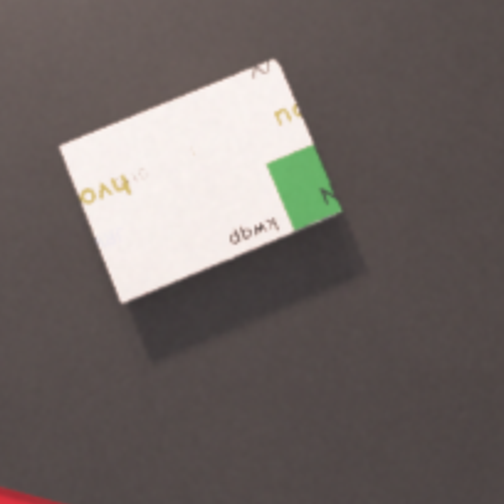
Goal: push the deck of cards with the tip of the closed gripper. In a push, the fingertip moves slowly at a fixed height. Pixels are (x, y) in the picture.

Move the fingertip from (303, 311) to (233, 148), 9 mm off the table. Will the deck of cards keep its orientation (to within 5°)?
No.
